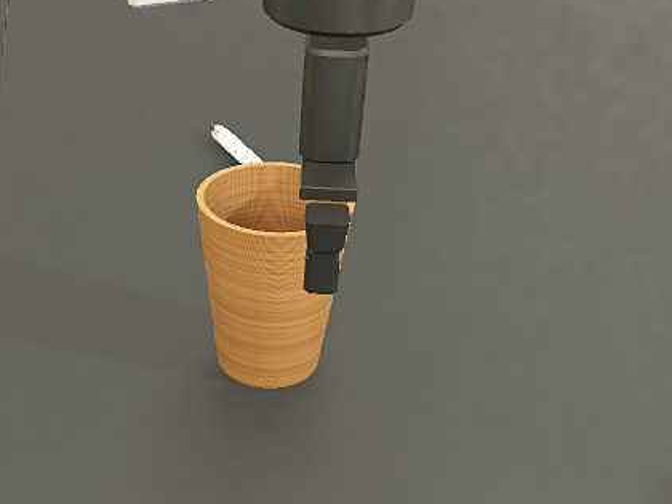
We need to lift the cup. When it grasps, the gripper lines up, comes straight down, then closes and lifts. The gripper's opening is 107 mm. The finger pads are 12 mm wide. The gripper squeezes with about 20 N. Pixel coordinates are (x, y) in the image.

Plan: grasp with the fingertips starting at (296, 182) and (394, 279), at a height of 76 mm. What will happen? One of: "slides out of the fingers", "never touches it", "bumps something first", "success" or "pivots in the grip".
slides out of the fingers
